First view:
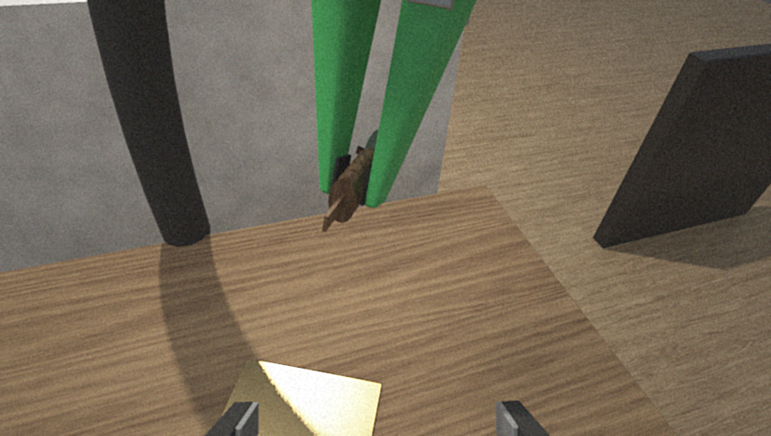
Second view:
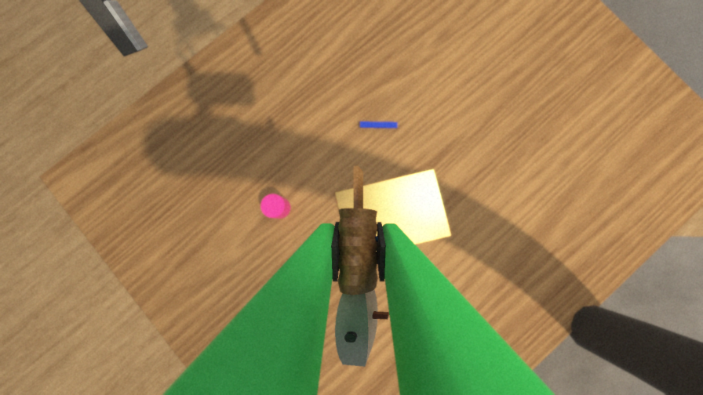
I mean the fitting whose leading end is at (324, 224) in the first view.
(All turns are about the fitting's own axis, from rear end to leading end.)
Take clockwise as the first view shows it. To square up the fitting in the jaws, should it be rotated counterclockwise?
yes

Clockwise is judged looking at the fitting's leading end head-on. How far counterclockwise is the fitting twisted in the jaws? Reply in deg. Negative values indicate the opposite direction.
-11

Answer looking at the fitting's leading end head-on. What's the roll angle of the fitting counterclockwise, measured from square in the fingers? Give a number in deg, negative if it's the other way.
-11

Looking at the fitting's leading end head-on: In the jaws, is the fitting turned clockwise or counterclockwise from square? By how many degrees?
clockwise, 11°
